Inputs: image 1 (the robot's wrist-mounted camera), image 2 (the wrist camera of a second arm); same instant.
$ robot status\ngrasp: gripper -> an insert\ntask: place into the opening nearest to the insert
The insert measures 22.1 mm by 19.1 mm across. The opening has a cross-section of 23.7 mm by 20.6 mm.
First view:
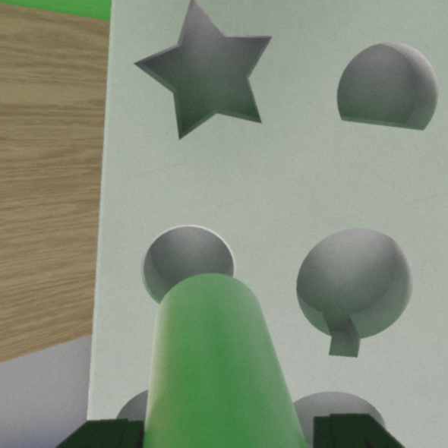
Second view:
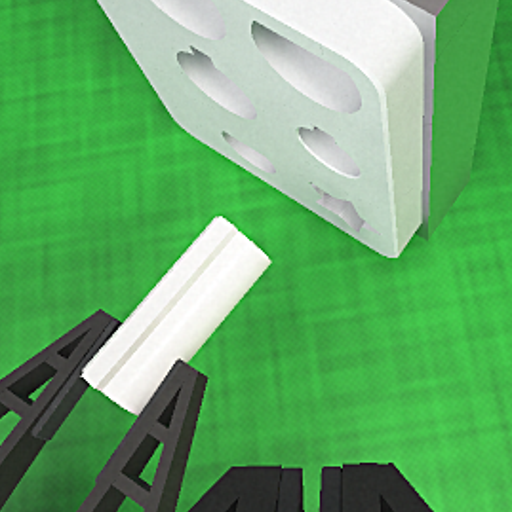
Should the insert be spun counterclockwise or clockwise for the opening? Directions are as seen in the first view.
Clockwise

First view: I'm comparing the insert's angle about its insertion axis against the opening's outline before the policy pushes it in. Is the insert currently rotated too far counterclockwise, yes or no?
Yes.

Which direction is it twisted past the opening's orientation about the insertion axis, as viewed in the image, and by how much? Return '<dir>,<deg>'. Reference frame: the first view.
counterclockwise,8

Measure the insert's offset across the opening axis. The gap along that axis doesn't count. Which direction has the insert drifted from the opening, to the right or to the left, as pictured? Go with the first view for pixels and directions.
It has drifted to the right.

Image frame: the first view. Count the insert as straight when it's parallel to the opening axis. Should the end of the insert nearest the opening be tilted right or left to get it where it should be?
right

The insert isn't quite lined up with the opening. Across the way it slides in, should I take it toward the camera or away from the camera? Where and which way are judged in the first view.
away

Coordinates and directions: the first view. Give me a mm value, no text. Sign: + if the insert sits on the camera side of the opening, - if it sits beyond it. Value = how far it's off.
2.1
